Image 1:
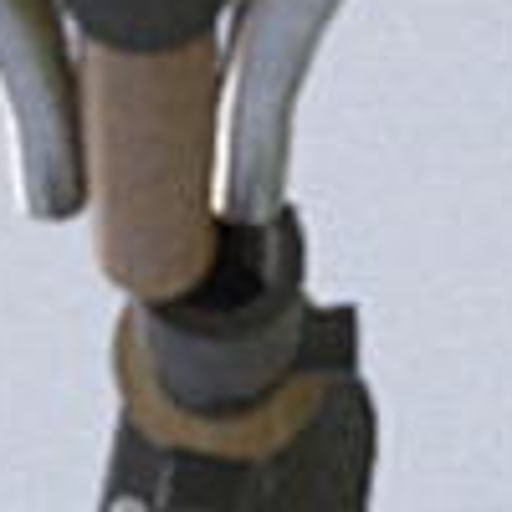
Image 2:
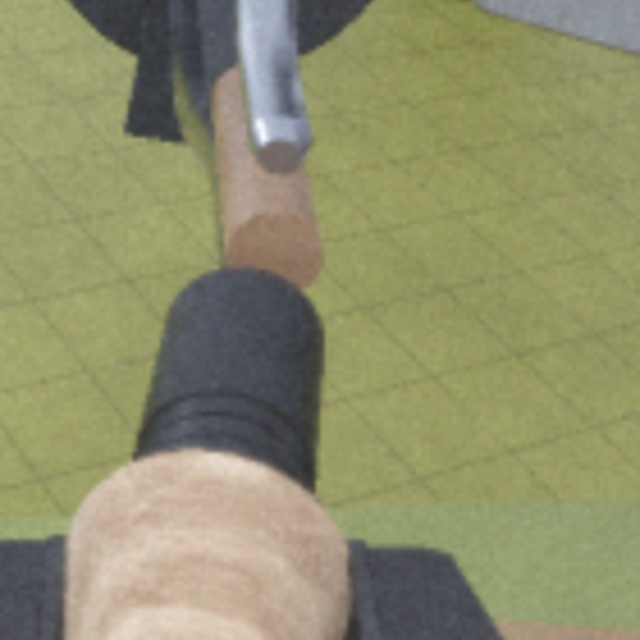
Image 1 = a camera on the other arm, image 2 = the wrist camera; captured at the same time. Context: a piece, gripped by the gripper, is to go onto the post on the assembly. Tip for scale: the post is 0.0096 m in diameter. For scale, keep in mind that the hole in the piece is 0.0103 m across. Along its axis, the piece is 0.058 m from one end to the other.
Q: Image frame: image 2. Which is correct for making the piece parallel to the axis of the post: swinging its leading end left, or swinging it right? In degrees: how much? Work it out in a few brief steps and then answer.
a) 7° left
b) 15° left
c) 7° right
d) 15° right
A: Leading end at (244, 336)
30 mm back along its center line: (214, 530)
If it were straight, that would be at (263, 532)
The difference has a component of 48.7 px left
At about 12.9 px/mm, that's 48.7 / 12.9 = 3.8 mm
Its back end leans asin(3.8 / 30) = 7° that way, so its leading end points right
Final answer: a
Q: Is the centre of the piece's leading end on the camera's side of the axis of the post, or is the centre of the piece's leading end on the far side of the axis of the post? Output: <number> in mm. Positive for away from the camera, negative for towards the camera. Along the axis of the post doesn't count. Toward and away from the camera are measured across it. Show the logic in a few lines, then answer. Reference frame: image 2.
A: Image 2: leading end at (244, 336), post at (274, 256)
Image 1: leading end at (217, 253), post at (151, 244)
Let g be the gap along the axis, d the offset away from image 2's camera, and s the offset to the right in image 2
s ≈ -3.8 mm
In image 2 it looks 7.1 mm out along the axis: 0.46 g + 0.89 d + 0.02 s = 7.1
In image 1 it looks 5.4 mm across the axis (right is positive): 0.94 d - 0.33 s = 5.4
Solving: g = 7.1 mm, d = 4.4 mm
Final answer: +4.4
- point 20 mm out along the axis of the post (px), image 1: (153, 335)
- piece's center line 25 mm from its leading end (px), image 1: (219, 327)
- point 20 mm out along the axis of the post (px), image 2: (290, 362)
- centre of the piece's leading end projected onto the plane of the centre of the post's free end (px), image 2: (240, 299)
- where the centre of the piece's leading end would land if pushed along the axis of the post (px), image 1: (218, 217)
